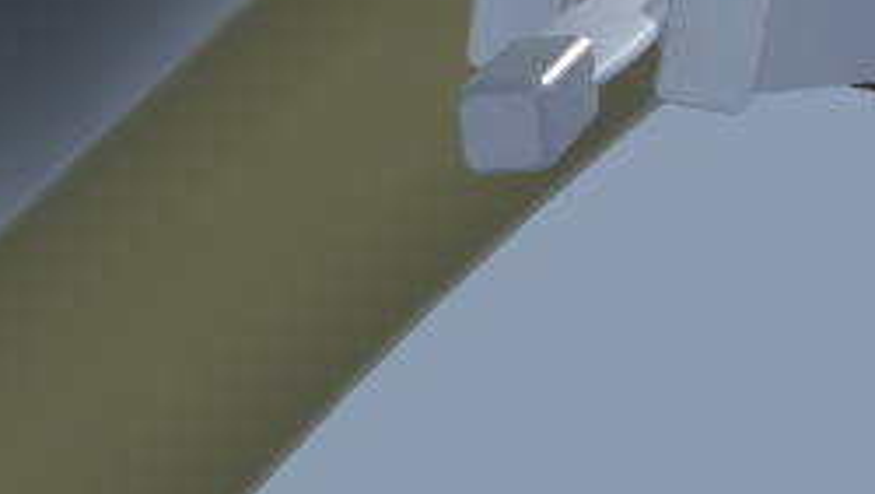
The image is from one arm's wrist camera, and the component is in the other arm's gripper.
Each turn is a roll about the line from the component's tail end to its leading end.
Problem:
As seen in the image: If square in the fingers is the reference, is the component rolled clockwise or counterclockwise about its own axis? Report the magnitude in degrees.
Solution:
14 deg counterclockwise
